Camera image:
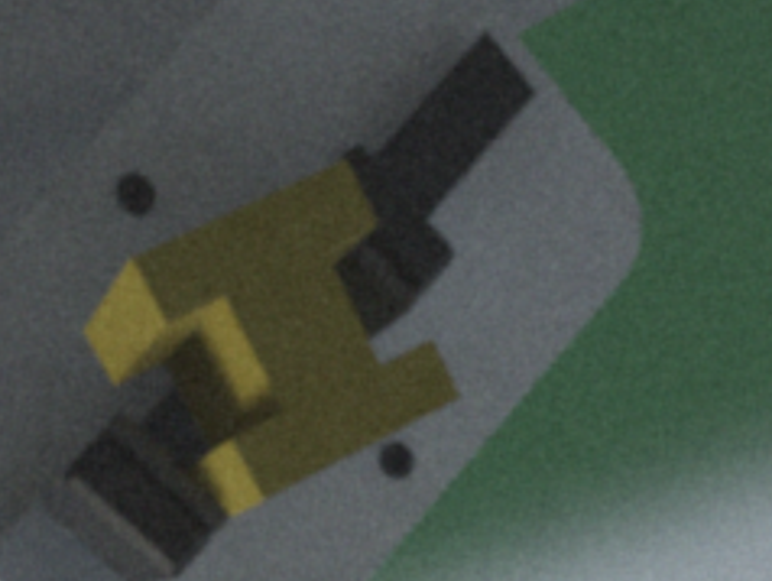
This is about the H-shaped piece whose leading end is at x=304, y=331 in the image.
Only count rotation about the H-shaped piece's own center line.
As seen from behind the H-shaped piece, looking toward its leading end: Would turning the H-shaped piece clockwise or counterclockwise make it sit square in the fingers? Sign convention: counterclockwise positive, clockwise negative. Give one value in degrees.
-19.5
